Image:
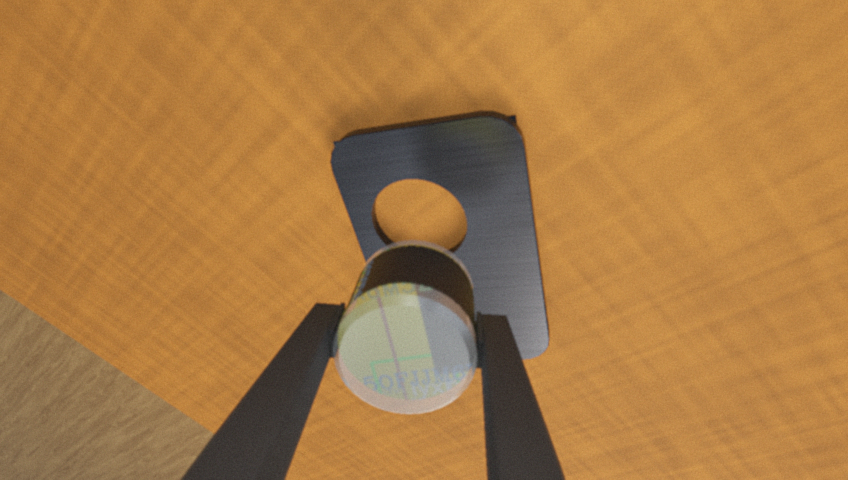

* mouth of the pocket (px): (418, 222)
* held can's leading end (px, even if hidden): (415, 290)
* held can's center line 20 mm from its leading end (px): (410, 323)
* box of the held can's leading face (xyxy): [365, 243, 467, 333]
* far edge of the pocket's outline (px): (406, 257)
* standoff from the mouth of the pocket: 41.1 mm
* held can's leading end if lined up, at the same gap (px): (392, 289)
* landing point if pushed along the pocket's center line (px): (438, 222)

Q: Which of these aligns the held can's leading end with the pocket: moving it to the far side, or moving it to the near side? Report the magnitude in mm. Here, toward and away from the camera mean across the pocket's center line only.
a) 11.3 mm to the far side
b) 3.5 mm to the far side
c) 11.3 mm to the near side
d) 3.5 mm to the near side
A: b

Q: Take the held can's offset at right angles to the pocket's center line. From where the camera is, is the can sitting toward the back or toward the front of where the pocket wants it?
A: front

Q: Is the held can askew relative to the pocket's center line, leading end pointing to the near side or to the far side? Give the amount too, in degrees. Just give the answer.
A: 15 degrees to the far side

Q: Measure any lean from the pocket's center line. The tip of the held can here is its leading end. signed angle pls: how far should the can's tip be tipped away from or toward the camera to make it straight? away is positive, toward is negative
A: -15°

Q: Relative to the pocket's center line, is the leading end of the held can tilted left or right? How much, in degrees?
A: 4 degrees left

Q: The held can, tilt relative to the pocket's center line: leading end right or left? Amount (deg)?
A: 4 degrees left
